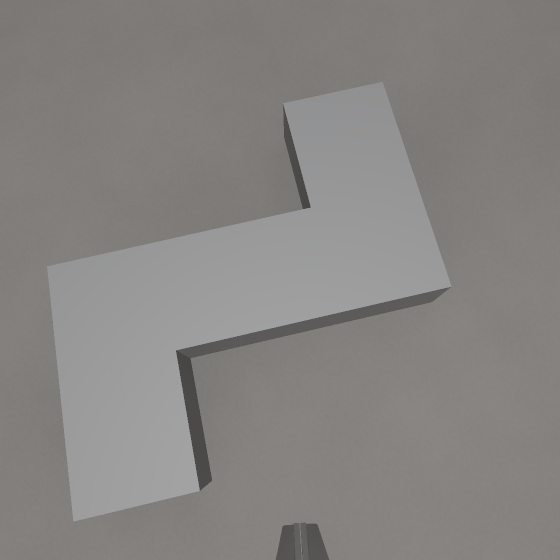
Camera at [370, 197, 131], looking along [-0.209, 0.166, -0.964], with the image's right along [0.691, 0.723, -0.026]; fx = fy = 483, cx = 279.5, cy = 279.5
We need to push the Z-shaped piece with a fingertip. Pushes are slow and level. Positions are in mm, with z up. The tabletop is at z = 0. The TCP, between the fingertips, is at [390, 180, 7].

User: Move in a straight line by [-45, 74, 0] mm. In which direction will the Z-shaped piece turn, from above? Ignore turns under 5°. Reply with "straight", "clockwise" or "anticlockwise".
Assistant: anticlockwise

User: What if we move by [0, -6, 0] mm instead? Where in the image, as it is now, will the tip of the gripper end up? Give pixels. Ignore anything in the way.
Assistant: [282, 551]
